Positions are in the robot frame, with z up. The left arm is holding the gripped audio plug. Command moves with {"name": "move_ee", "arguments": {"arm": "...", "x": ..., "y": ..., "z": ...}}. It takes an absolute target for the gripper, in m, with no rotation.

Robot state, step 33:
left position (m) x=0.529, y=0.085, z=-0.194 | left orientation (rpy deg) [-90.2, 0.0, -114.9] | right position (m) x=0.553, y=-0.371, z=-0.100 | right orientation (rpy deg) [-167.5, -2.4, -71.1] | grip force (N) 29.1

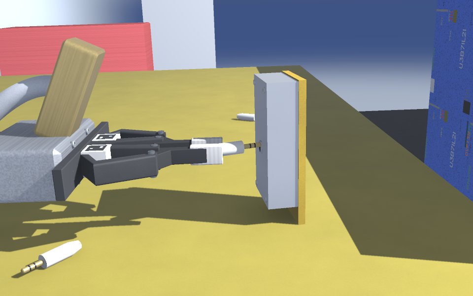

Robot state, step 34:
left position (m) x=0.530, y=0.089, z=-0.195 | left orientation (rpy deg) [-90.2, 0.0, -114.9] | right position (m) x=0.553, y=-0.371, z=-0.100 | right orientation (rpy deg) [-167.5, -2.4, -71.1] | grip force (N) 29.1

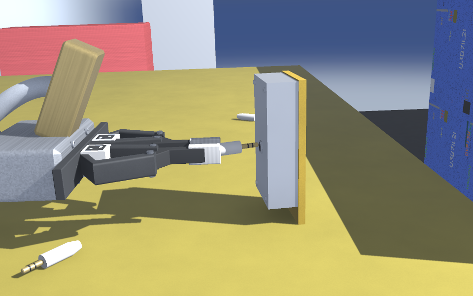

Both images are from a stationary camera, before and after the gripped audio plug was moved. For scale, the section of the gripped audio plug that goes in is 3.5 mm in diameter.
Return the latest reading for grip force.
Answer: 29.1 N
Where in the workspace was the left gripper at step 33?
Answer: x=0.529, y=0.085, z=-0.194
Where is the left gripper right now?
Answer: x=0.530, y=0.089, z=-0.195
